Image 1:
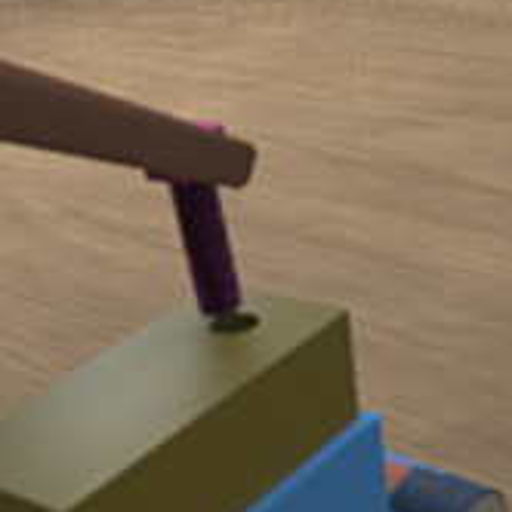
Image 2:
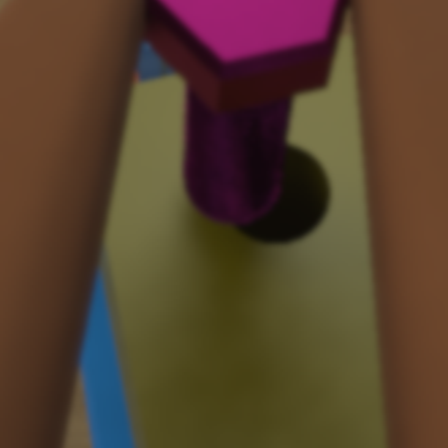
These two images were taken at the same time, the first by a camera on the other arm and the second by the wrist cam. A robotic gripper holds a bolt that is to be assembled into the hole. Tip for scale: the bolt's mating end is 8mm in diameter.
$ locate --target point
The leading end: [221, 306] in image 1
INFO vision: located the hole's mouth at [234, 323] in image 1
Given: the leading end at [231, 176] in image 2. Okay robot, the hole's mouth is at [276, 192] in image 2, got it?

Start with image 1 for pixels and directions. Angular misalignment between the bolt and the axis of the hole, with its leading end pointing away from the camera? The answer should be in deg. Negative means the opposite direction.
5

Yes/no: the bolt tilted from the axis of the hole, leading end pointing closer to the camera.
No

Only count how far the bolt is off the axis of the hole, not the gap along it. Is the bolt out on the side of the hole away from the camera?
Yes

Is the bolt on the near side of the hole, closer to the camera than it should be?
No

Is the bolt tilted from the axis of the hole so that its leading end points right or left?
Right

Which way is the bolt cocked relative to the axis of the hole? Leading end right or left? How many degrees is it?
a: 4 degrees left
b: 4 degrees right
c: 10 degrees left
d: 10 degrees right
b
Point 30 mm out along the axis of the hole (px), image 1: [209, 153]
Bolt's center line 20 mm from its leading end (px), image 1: [196, 201]
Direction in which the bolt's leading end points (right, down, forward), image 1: [0.15, 0.83, 0.54]
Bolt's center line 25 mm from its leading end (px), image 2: [247, 23]
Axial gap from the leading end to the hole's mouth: 2.0 mm
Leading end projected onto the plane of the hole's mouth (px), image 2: [231, 189]
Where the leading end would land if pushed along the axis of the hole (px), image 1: [222, 317]
